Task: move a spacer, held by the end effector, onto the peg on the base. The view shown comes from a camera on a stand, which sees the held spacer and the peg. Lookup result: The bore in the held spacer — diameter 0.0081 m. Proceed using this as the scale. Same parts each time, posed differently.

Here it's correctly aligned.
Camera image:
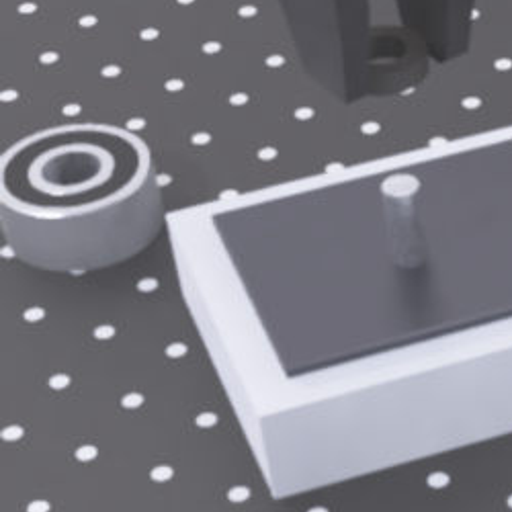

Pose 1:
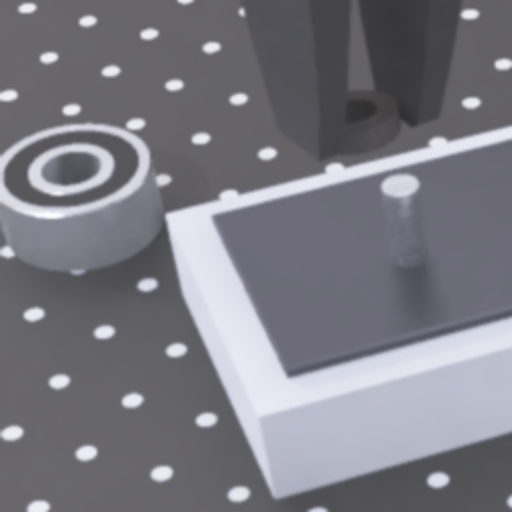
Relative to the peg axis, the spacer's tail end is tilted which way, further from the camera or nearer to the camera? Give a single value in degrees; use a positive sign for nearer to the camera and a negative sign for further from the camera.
-6
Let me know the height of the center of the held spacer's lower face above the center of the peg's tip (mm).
12.7 mm

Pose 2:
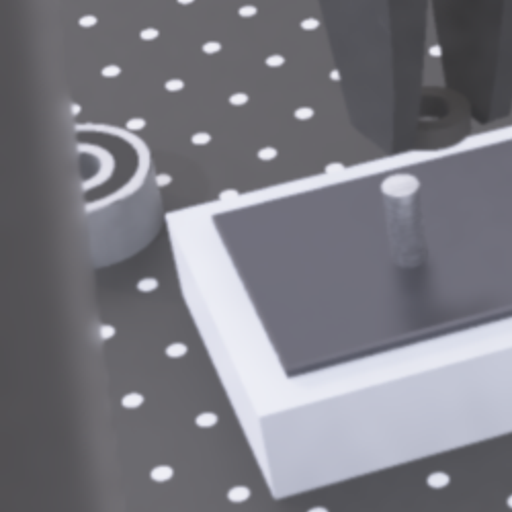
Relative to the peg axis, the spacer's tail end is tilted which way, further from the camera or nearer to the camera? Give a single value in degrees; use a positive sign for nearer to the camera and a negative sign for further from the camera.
-3
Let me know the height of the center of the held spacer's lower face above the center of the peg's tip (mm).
8.1 mm

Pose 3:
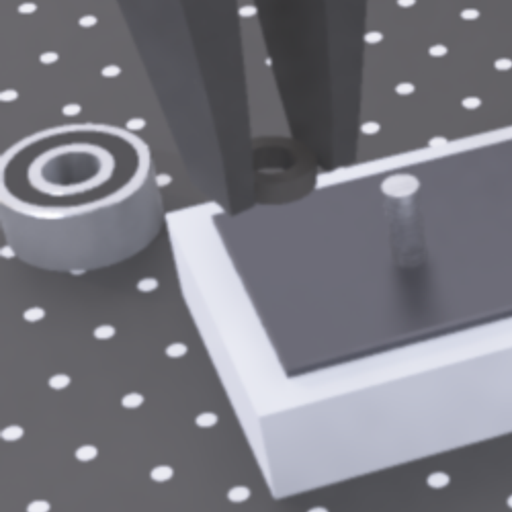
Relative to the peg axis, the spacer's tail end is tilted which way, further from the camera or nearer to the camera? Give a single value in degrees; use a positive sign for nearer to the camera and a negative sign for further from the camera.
-3
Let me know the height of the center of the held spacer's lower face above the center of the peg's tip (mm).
11.2 mm

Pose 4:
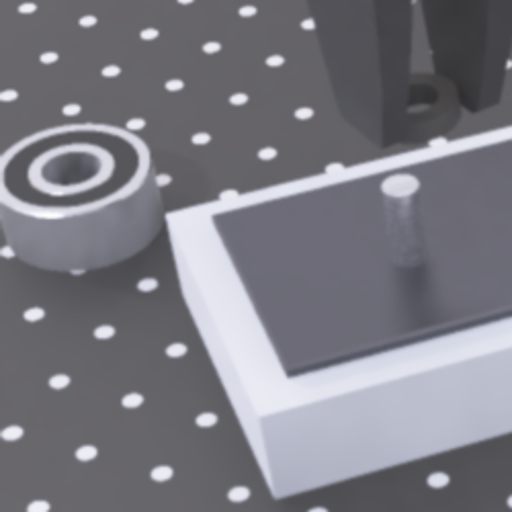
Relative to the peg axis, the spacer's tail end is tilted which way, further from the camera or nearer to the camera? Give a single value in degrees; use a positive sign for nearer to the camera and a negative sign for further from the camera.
1
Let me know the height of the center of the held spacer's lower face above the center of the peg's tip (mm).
10.6 mm

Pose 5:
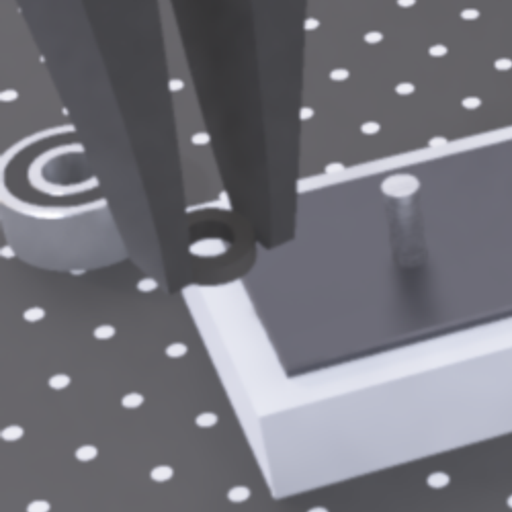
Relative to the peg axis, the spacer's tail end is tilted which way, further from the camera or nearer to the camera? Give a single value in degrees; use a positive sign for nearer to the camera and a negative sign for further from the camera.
7
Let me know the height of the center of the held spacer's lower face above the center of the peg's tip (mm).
1.4 mm

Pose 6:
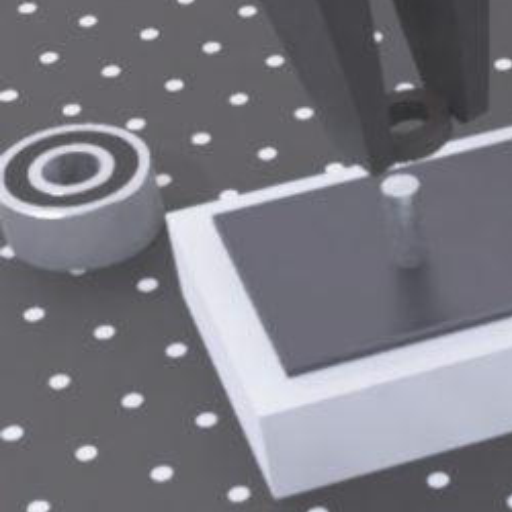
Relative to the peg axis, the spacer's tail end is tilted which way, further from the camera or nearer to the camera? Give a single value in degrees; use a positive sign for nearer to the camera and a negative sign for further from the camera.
4
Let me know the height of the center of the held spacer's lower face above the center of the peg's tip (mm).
8.6 mm

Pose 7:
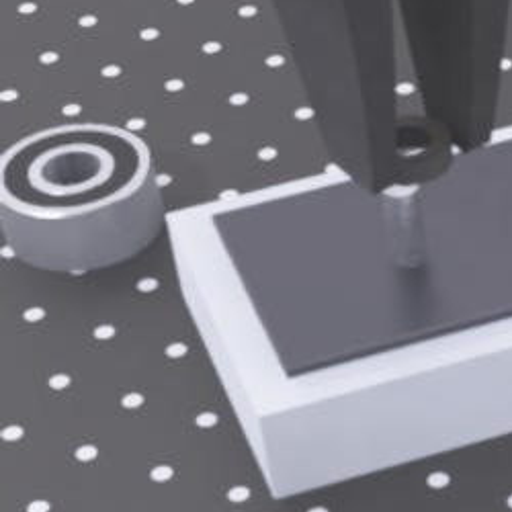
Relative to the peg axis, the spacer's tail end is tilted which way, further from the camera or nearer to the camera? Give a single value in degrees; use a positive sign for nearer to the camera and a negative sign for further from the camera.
0
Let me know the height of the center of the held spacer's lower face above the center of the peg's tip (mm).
7.4 mm
